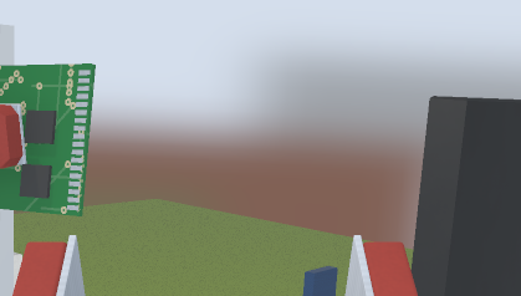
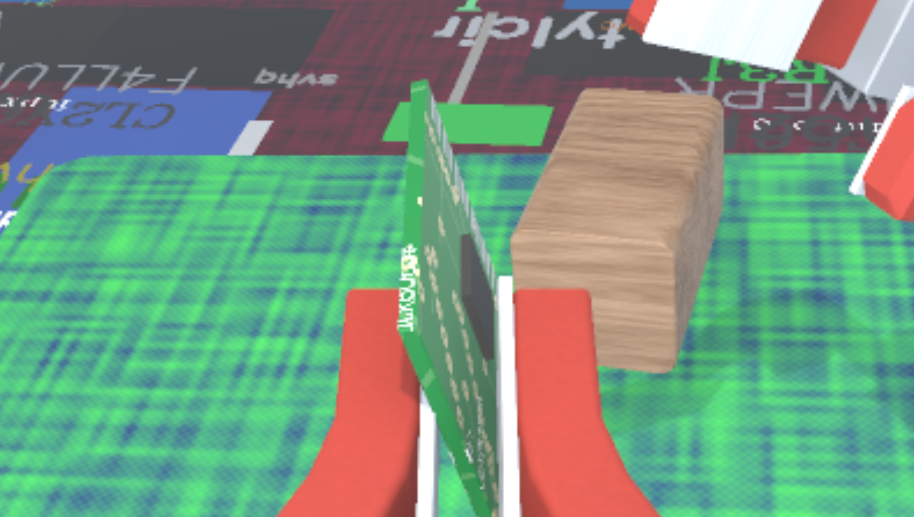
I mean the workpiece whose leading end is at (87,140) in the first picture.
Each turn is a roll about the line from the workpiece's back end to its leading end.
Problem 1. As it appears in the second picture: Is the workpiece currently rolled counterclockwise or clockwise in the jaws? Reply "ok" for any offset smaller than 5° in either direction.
counterclockwise
